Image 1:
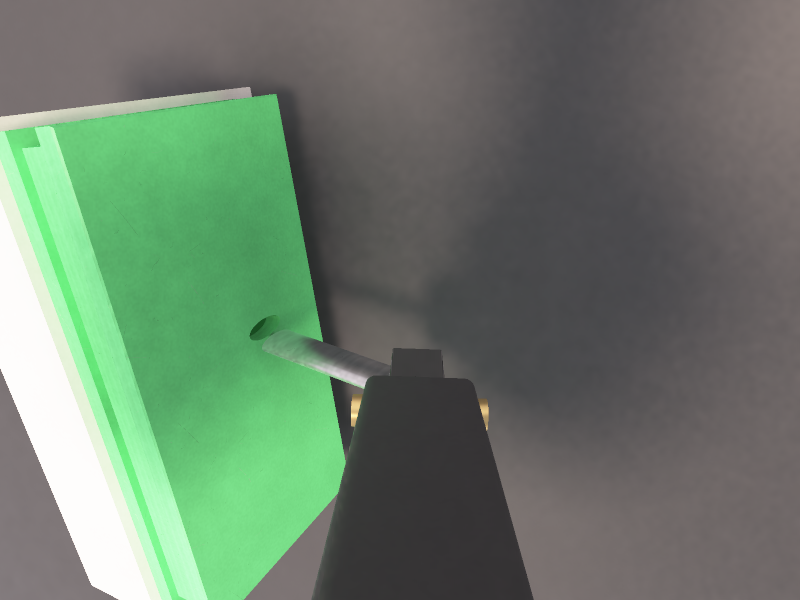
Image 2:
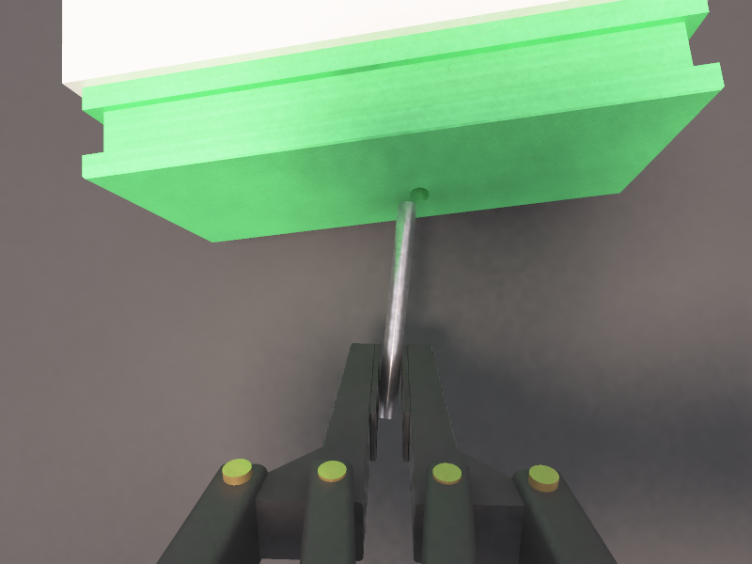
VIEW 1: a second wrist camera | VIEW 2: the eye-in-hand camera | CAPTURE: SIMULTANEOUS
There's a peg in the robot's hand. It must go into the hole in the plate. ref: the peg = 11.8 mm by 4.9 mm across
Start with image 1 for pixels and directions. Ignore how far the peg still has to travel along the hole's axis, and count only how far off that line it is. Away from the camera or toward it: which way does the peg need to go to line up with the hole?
toward
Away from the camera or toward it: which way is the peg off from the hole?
away
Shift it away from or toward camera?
Toward
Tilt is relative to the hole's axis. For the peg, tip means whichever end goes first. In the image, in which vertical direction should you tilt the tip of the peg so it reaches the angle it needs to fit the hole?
Down
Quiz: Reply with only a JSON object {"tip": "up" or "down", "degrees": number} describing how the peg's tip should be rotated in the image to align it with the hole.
{"tip": "down", "degrees": 10}
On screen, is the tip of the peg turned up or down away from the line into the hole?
up
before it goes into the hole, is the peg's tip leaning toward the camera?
yes
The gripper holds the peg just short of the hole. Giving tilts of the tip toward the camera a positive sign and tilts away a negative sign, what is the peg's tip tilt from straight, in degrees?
+6°
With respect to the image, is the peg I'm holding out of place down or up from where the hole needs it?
down
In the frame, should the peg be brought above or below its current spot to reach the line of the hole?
Above
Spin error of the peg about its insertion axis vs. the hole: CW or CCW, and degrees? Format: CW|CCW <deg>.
CW 6
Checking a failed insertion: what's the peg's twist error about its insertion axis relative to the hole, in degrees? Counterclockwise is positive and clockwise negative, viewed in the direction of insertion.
-6°
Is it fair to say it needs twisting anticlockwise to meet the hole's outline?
Yes
